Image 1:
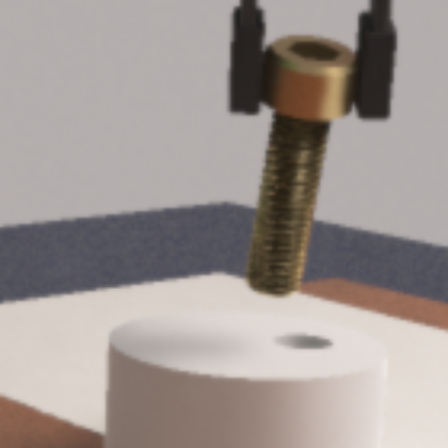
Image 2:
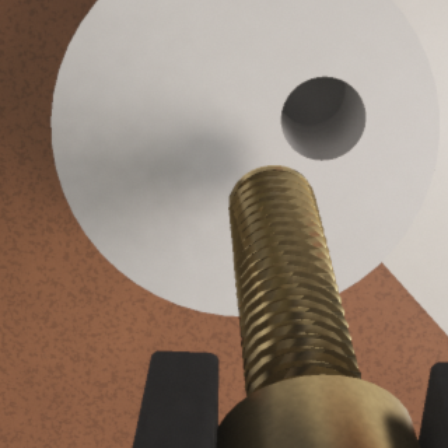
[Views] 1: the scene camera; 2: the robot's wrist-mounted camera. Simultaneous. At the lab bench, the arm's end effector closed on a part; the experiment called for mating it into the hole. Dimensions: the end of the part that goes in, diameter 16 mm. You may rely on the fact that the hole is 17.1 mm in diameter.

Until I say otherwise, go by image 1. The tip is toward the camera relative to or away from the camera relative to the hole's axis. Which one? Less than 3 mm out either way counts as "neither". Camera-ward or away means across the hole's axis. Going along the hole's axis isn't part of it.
Toward
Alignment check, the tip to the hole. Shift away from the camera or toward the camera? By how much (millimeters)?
Away, 12.3 mm
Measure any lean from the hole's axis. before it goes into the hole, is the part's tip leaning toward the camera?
no
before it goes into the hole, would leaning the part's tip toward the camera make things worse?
no
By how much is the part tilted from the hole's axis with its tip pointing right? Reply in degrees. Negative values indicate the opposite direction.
-6
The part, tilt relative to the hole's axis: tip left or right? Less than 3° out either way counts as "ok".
Left
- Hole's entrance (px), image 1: (302, 341)
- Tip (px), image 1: (272, 284)
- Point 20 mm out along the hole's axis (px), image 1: (307, 273)
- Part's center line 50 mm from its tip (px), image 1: (301, 118)
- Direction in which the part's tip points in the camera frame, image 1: [-0.09, 0.85, 0.52]
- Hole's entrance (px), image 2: (323, 119)
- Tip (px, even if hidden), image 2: (271, 199)
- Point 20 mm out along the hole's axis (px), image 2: (332, 140)
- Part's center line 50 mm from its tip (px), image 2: (307, 414)
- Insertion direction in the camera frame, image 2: [0.04, -0.30, 0.95]
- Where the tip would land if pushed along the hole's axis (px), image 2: (269, 174)
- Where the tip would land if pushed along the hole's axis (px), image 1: (267, 349)
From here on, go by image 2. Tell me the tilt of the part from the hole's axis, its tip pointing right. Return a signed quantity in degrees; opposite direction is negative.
-5
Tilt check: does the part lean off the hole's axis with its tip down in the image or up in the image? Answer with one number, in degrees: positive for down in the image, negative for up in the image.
-17
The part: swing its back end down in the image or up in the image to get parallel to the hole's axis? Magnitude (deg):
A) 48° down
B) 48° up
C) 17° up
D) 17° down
C
